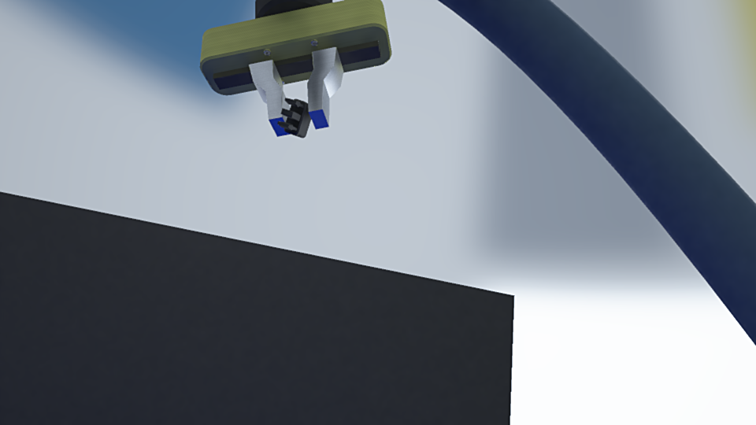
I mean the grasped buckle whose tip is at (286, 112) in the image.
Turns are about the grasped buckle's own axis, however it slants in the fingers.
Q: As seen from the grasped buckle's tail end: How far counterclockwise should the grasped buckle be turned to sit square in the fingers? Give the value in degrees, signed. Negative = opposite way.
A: -28
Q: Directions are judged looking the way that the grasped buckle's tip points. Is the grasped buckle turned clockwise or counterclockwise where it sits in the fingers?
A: Counterclockwise
